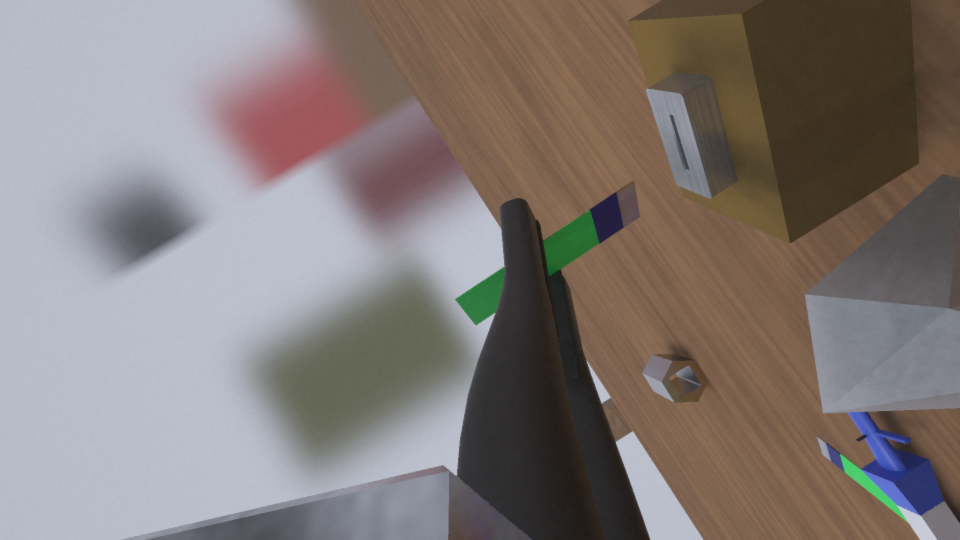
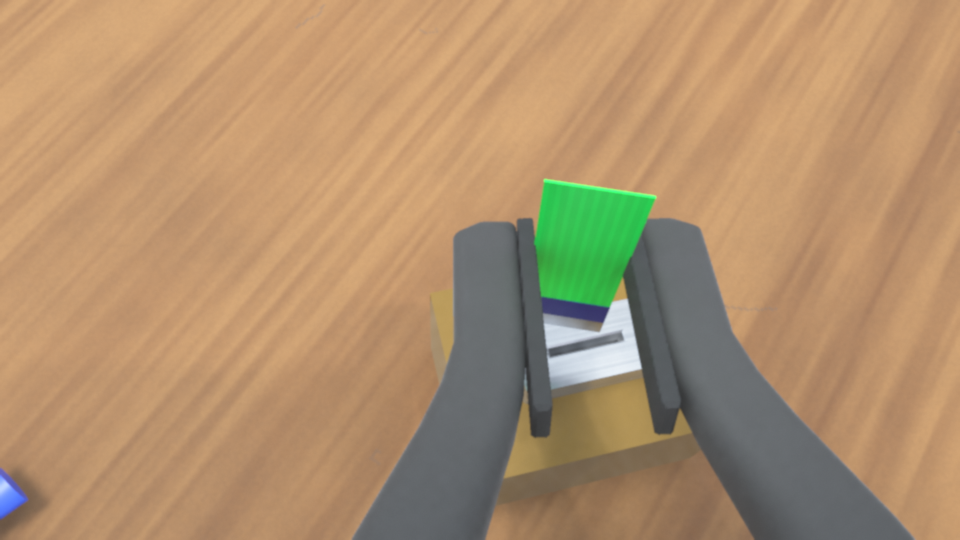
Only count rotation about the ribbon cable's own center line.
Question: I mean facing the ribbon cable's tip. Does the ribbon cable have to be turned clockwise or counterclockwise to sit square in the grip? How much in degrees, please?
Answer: 11.0 degrees clockwise

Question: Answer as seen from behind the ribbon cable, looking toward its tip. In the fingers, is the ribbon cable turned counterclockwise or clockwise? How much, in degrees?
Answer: 11.0 degrees clockwise

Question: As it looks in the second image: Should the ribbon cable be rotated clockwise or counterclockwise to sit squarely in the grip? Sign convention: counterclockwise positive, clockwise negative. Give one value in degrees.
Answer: 11.0

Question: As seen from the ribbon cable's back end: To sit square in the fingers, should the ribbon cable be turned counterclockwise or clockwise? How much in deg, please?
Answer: 11.0 degrees counterclockwise
